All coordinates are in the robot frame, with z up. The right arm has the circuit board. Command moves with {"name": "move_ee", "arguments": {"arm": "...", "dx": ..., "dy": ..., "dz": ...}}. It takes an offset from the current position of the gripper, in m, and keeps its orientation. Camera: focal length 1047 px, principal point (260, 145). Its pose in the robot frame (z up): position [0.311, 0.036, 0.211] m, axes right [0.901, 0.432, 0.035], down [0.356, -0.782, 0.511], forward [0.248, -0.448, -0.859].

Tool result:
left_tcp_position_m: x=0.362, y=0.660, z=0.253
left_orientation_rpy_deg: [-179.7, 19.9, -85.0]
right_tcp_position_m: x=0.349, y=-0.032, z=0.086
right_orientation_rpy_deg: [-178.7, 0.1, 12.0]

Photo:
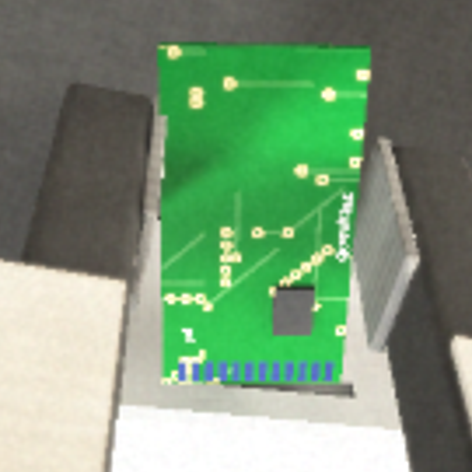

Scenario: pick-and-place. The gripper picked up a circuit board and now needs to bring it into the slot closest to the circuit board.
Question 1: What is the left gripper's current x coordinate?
0.362
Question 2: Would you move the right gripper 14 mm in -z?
{"name": "move_ee", "arguments": {"arm": "right", "dx": 0.000, "dy": 0.000, "dz": -0.014}}
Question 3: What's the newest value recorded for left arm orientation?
[-179.7, 19.9, -85.0]
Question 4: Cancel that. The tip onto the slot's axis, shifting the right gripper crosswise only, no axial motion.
{"name": "move_ee", "arguments": {"arm": "right", "dx": 0.003, "dy": 0.001, "dz": -0.004}}
